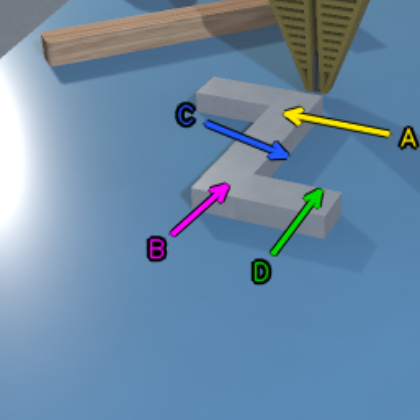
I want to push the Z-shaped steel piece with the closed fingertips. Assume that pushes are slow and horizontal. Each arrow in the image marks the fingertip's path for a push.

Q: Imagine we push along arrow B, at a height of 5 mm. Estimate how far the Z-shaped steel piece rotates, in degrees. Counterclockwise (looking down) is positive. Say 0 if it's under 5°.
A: 0
